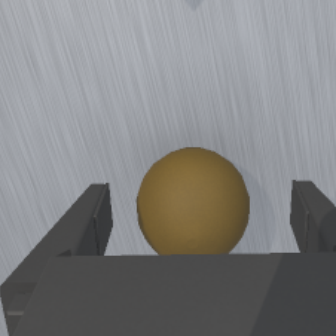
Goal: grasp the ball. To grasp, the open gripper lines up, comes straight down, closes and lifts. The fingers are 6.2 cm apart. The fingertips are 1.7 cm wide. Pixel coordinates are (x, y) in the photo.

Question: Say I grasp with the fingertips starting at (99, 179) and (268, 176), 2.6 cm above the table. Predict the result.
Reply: It's held firmly, and lifts cleanly.
